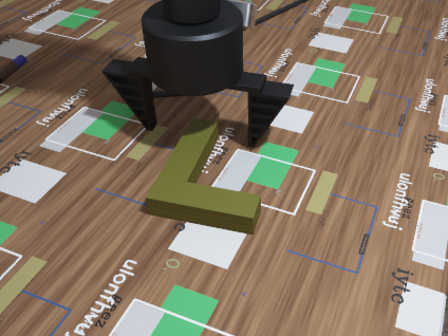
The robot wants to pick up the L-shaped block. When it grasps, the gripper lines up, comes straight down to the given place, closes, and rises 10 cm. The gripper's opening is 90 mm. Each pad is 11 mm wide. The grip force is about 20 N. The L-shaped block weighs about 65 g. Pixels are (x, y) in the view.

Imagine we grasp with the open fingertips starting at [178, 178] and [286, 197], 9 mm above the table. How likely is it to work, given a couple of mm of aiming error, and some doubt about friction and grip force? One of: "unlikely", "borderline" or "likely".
unlikely
